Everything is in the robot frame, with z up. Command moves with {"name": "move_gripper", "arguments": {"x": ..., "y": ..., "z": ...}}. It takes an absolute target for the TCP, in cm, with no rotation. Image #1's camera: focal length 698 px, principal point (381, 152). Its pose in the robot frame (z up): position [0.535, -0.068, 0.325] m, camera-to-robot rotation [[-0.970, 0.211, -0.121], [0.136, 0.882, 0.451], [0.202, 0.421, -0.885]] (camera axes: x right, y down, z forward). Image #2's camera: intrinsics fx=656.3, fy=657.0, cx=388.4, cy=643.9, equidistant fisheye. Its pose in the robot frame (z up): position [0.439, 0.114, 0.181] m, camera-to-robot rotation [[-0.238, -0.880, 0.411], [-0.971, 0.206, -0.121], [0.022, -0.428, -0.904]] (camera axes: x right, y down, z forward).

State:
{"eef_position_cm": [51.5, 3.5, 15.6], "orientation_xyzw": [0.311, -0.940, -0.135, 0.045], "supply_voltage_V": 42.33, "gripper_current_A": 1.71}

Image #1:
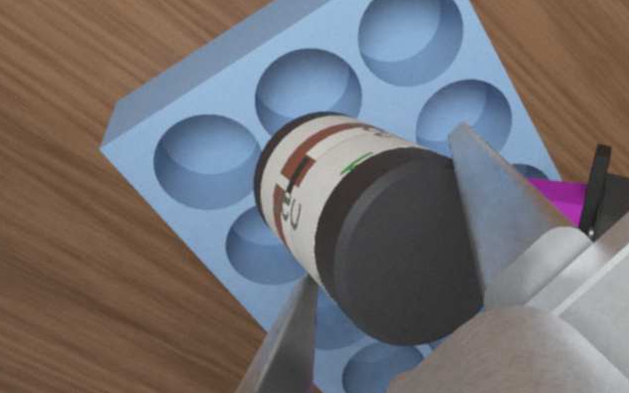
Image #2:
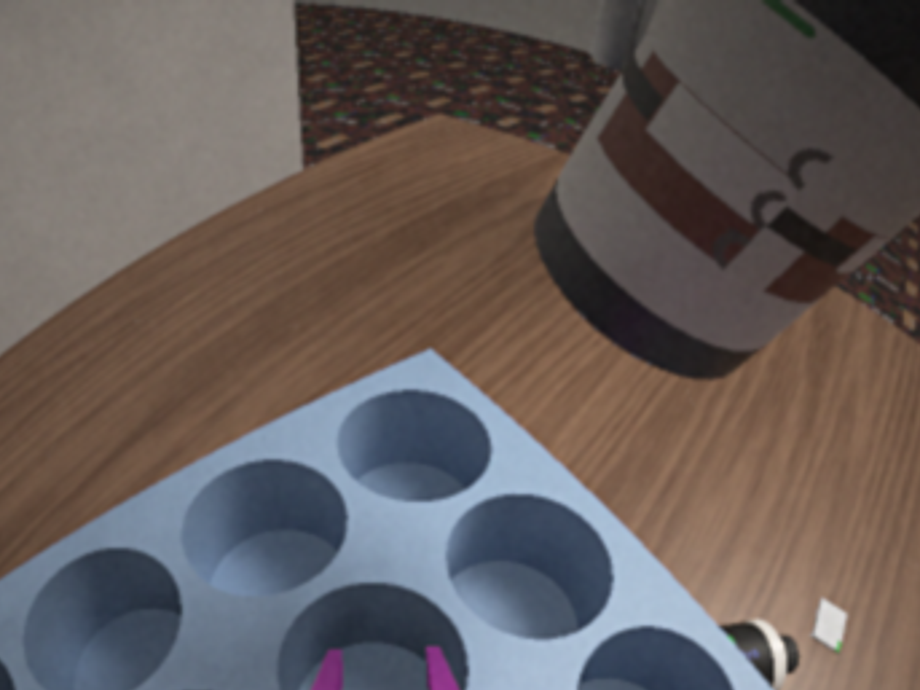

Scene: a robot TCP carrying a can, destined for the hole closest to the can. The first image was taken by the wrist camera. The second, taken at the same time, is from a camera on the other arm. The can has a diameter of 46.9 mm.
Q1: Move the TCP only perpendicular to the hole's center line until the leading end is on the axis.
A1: {"name": "move_gripper", "arguments": {"x": 51.0, "y": 4.1, "z": 15.6}}
